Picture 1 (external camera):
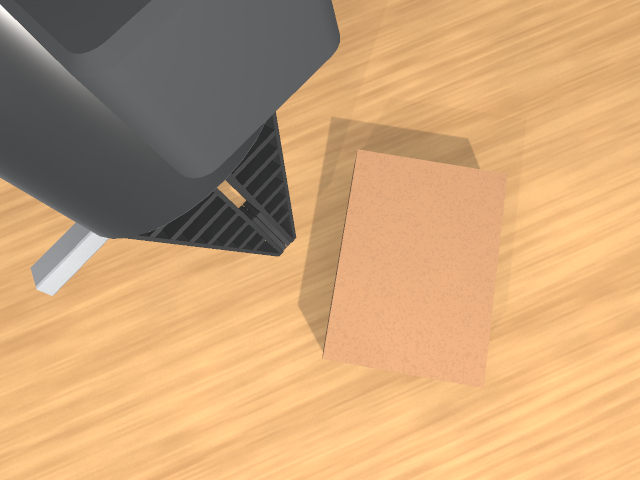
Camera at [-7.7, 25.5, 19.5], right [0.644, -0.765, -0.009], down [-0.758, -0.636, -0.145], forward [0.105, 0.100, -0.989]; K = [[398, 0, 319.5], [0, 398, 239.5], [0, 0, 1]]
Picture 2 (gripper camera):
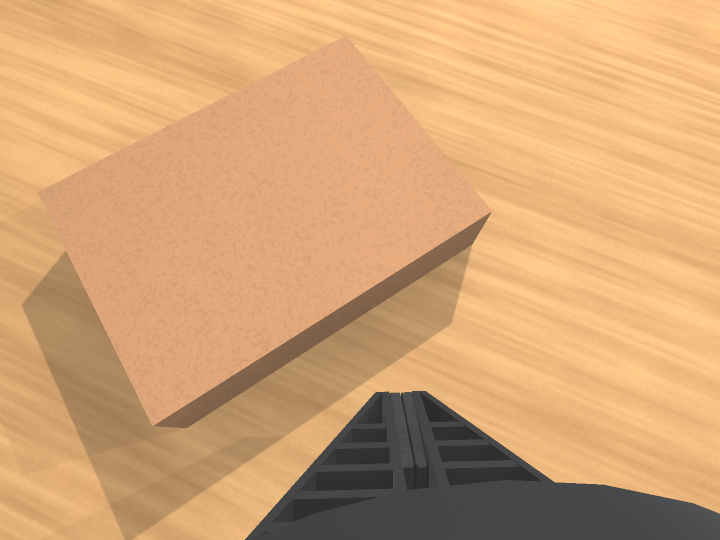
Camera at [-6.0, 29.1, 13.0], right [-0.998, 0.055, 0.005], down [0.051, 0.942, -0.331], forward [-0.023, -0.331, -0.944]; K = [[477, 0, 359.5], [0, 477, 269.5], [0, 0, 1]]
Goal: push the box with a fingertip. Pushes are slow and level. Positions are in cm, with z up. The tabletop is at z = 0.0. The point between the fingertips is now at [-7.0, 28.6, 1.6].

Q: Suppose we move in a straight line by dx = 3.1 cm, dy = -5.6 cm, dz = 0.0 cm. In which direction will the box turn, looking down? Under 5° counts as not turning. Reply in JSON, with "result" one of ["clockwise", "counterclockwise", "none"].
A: {"result": "none"}
